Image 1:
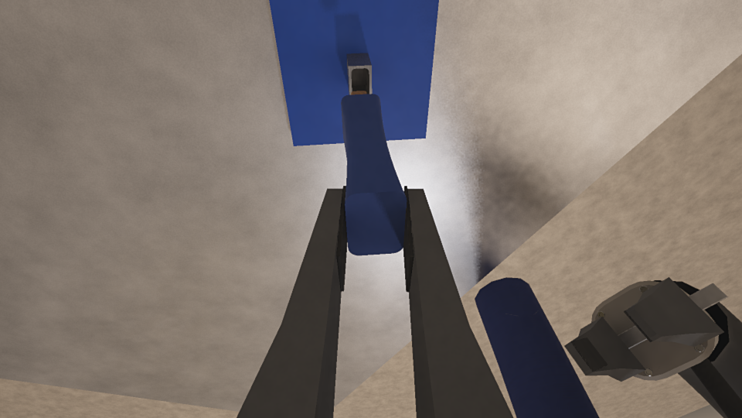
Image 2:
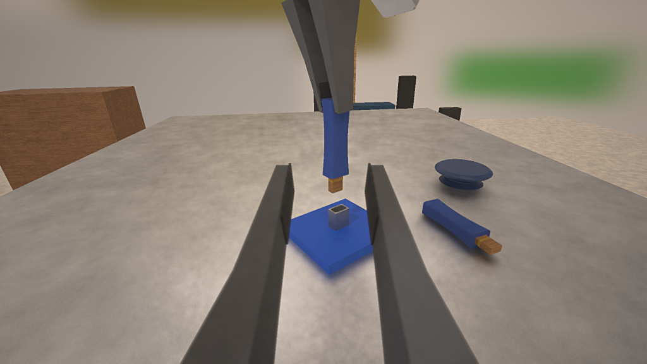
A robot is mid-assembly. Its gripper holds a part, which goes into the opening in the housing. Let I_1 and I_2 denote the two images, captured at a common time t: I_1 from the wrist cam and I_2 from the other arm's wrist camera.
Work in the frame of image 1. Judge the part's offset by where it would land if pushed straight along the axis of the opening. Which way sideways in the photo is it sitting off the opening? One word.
left
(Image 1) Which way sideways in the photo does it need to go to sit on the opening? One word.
right
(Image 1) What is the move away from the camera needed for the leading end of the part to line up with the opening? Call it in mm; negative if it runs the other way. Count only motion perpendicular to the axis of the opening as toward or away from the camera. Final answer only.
-2.1
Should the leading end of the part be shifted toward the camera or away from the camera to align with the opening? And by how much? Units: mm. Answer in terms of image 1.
Toward, 2.1 mm
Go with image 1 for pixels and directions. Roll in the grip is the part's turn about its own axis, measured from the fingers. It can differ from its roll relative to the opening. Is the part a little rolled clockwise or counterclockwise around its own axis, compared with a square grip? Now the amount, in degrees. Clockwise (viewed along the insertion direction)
Counterclockwise, 0.4°
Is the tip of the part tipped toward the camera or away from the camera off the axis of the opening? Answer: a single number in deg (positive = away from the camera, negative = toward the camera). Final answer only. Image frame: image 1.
1.7
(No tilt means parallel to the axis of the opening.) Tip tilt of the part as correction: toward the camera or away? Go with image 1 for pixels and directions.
As correction, the tip should be tilted 1.7° toward the camera.
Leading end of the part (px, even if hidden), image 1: [359, 104]
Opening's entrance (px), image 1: [360, 83]
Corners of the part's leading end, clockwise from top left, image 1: [351, 91], [366, 90], [366, 117], [352, 117]
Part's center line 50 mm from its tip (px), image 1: [366, 155]
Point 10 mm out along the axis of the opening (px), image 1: [361, 90]
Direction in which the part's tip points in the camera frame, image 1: [-0.07, -0.61, 0.79]
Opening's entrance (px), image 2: [338, 208]
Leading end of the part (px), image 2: [335, 190]
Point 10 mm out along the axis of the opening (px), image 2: [338, 200]
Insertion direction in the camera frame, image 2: [0.02, 0.91, 0.41]
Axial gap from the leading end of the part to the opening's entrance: 21.1 mm
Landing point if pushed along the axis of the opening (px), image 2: [335, 208]
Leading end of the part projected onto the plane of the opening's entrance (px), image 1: [356, 88]
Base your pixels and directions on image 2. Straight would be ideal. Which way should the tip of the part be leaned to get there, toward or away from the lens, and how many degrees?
Away from the lens, 1.6°
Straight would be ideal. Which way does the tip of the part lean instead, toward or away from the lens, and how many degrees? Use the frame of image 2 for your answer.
Toward the lens, 1.6°
